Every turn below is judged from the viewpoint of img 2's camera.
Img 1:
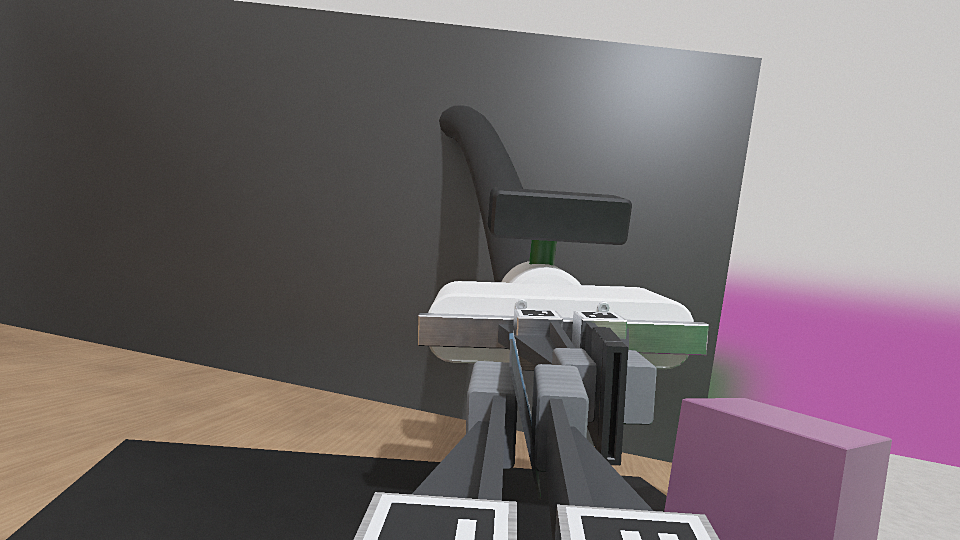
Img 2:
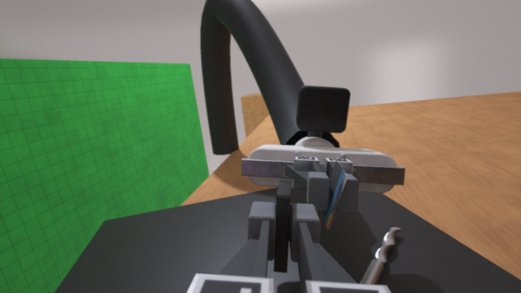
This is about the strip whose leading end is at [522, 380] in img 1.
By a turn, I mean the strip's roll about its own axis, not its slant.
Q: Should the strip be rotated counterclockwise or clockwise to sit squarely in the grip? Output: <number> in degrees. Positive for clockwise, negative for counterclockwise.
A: -14.5
